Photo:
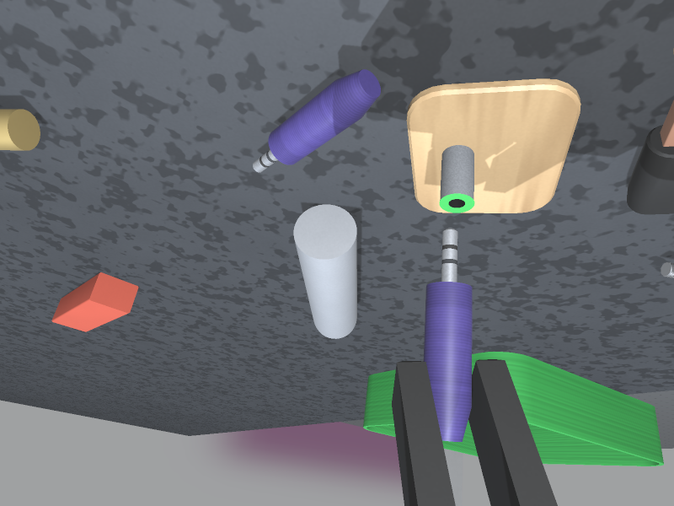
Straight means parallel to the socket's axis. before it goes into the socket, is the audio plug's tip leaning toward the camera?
yes

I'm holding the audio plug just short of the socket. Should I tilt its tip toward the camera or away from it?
Away from the camera.

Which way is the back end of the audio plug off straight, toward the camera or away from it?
Away from the camera, by 10°.

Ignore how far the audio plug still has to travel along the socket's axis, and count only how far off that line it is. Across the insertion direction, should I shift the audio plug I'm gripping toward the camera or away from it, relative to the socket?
I should shift it away from the camera.

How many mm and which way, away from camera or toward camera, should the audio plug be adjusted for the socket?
1.4 mm away from the camera.

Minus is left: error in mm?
-1.4 mm
